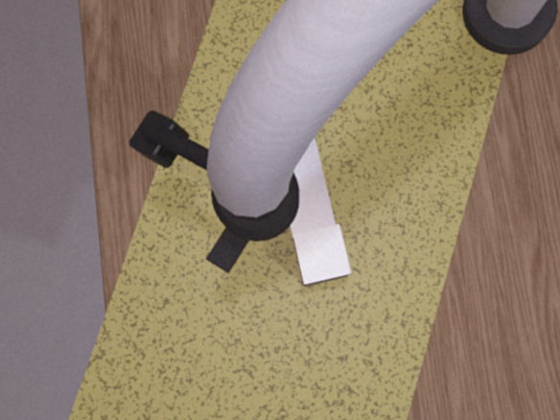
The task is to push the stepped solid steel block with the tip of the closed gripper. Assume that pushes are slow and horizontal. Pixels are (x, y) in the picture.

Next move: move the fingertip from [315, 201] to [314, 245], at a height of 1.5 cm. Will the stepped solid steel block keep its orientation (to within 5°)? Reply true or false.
true
